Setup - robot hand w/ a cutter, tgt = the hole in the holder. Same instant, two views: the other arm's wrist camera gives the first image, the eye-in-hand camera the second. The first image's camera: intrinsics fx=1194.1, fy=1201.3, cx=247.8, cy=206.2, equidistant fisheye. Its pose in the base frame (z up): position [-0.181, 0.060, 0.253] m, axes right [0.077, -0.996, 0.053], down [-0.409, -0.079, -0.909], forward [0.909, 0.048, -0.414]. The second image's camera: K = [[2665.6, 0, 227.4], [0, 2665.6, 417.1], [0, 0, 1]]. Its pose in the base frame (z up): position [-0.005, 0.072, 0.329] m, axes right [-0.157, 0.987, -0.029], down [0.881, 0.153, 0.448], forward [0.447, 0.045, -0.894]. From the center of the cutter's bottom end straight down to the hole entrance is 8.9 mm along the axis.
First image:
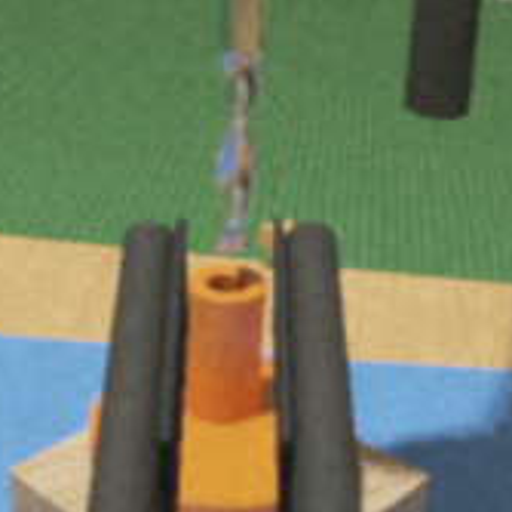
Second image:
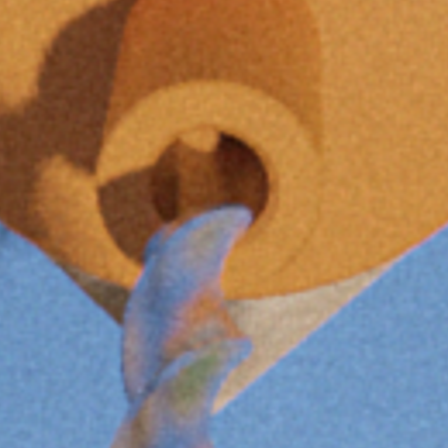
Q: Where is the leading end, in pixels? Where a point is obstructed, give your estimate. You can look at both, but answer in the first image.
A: [231, 248]
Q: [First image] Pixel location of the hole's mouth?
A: [227, 281]
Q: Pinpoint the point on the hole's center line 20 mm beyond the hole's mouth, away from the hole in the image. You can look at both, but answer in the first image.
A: [231, 208]
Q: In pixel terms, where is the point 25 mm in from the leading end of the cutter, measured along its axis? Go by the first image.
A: [236, 153]
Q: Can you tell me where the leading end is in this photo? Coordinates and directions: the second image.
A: [196, 237]
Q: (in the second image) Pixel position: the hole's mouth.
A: [209, 190]
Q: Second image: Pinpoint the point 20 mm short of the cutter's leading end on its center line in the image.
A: [187, 337]
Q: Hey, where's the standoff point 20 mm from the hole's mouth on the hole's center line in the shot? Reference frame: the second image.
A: [200, 283]
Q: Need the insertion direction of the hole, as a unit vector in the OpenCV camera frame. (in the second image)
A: [0.03, -0.45, 0.89]
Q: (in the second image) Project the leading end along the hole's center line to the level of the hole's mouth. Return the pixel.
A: [200, 197]
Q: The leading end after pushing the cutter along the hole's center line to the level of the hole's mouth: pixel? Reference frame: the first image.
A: [230, 280]
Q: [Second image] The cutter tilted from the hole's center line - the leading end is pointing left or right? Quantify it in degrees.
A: 0°
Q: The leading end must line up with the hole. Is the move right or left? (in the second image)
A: right
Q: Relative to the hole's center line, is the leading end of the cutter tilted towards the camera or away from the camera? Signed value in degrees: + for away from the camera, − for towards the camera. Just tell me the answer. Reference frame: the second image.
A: 0
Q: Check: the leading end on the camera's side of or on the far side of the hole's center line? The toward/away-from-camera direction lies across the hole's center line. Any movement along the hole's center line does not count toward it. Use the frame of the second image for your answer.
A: far side
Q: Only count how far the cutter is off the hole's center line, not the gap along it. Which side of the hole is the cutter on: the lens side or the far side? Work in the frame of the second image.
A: the far side
